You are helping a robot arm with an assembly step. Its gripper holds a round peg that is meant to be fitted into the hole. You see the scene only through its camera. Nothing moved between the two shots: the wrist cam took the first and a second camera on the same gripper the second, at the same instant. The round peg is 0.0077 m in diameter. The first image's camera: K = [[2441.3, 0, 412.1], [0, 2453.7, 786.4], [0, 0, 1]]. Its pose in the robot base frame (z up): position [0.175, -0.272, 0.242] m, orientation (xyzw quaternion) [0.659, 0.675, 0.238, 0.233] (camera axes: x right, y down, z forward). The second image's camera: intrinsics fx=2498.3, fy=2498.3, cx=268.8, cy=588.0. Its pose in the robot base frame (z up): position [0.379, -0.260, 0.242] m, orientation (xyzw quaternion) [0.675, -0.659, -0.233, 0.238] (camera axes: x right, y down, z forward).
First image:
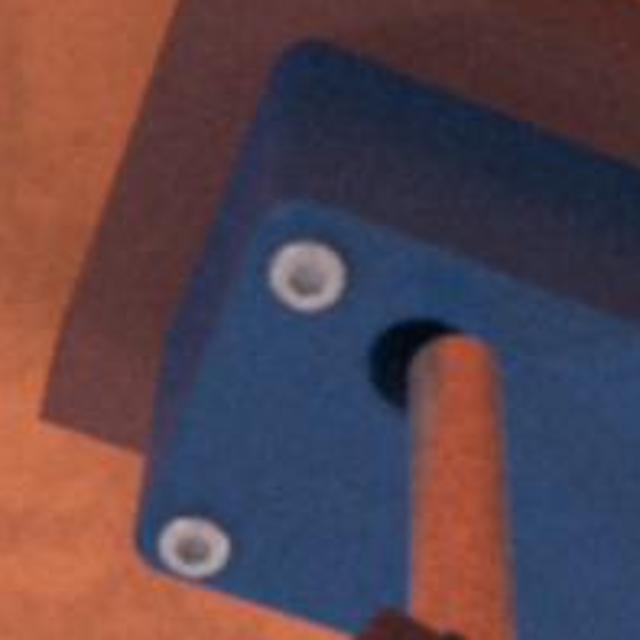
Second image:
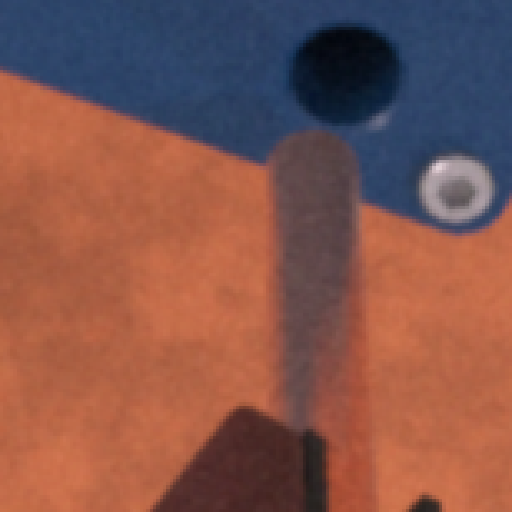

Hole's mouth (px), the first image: (421, 370)
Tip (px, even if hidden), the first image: (455, 370)
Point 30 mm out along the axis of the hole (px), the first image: (422, 561)
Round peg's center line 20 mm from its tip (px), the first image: (458, 499)
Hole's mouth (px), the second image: (345, 79)
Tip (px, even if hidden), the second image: (312, 165)
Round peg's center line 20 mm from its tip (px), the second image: (316, 295)
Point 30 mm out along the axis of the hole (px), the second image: (355, 269)
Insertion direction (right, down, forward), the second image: [0.00, -0.63, 0.78]
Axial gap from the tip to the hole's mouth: 7 mm
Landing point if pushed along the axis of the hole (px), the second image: (311, 122)
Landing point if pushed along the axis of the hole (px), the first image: (454, 329)
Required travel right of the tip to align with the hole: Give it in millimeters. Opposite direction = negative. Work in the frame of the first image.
-3
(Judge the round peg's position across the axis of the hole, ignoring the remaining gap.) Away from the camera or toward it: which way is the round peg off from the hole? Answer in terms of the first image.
toward
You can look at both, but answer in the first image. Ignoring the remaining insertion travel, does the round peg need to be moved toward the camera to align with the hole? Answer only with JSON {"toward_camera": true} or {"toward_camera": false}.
{"toward_camera": false}
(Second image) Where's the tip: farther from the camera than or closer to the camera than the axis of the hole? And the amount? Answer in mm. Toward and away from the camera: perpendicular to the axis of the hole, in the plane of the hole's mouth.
4 mm farther
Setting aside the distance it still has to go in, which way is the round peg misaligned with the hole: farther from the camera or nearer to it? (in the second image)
Farther
